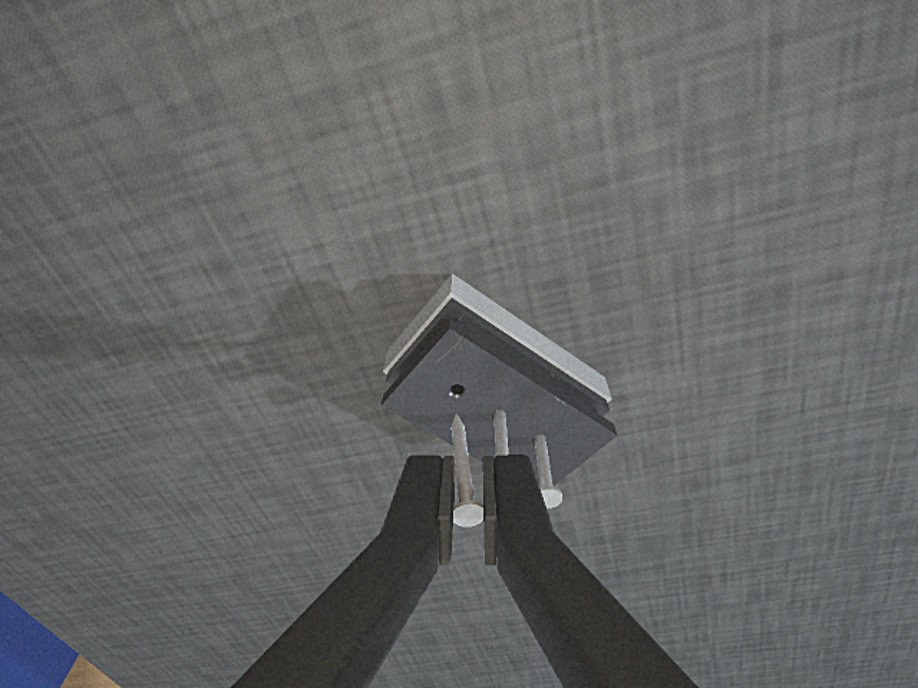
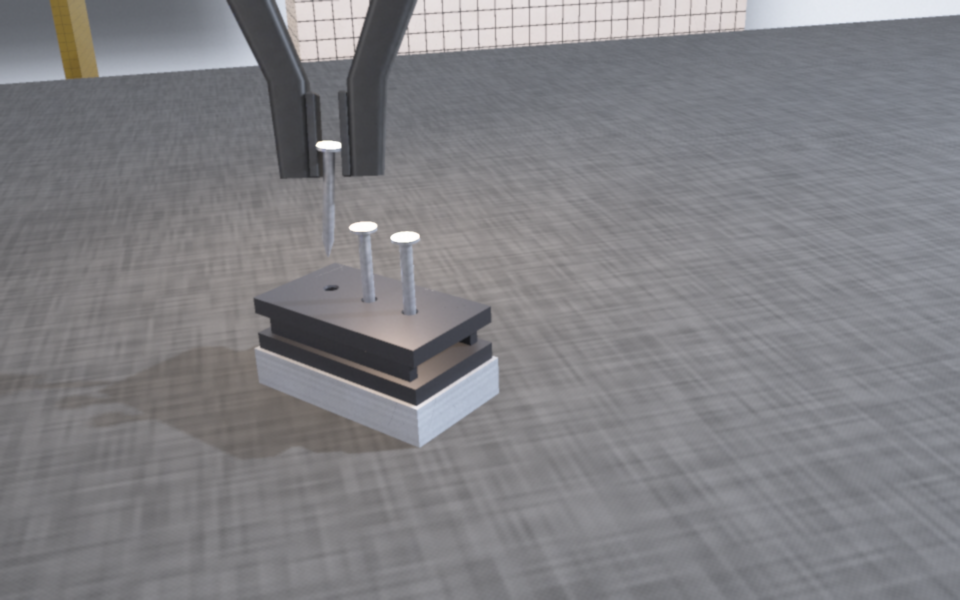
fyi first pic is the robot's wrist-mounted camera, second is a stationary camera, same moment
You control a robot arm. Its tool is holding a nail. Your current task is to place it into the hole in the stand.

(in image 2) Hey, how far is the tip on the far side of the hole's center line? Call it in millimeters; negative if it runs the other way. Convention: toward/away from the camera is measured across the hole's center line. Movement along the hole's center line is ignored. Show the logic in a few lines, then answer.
Image 2: tip at (327, 256), hole at (331, 288)
Image 1: tip at (456, 414), hole at (457, 391)
Let g be the gap along the axis, d the offset away from image 2's camera, and s the offset to the right in image 2
s ≈ 0.0 mm
In image 2 it looks 8.9 mm out along the axis: 0.93 g + 0.38 d = 8.9
In image 1 it looks 6.0 mm out along the axis: 0.63 g - 0.76 d - 0.16 s = 6.0
Solving: g = 9.6 mm, d = 0.0 mm
Answer: 0.0
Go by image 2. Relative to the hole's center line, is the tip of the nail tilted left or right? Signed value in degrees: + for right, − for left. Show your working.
Tip at (327, 256)
30 mm back along its center line: (329, 152)
If it were straight, that would be at (317, 152)
The difference has a component of 11.6 px right
At about 3.75 px/mm, that's 11.6 / 3.75 = 3.1 mm
Its rear end leans asin(3.1 / 30) = 6° that way, so its tip points left
Answer: -6
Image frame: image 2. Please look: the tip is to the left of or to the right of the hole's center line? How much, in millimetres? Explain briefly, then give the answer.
Tip at (327, 256), hole at (331, 288)
Gap along the axis ≈ 9.6 mm
Pushed straight in, it lands at (331, 287)
Its miss has a component of 0.0 px left
Scale that way ≈ 3.54 px/mm
Offset = 0.0 / 3.54 = 0.0 mm
Answer: 0.0 mm
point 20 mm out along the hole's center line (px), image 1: (455, 443)
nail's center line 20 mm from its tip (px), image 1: (463, 472)
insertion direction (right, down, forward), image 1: [0.02, -0.56, 0.83]
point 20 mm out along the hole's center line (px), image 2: (324, 221)
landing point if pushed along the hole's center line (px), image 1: (457, 390)
